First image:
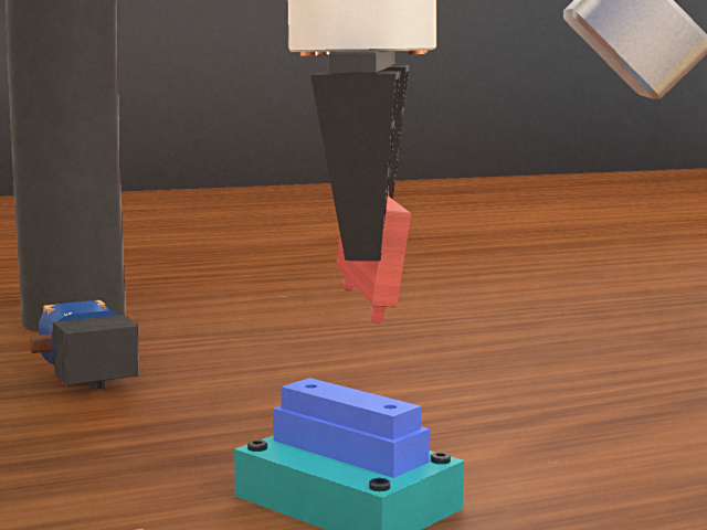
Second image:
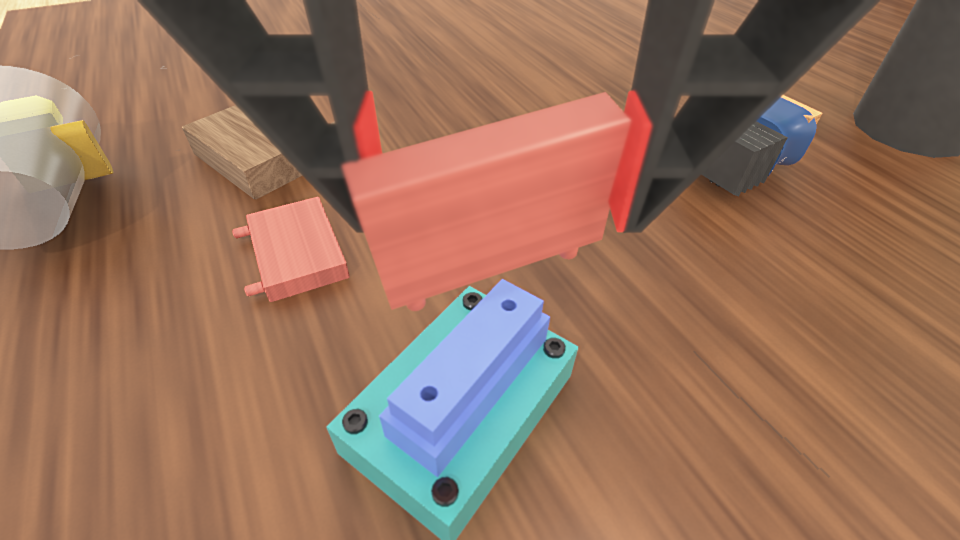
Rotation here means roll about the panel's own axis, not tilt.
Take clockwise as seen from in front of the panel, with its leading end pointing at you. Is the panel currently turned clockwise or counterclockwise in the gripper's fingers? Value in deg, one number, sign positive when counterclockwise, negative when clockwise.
-21
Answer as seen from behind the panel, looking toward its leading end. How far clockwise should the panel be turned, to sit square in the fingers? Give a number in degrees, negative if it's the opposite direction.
21
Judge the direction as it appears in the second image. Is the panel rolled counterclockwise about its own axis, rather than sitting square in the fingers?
Yes
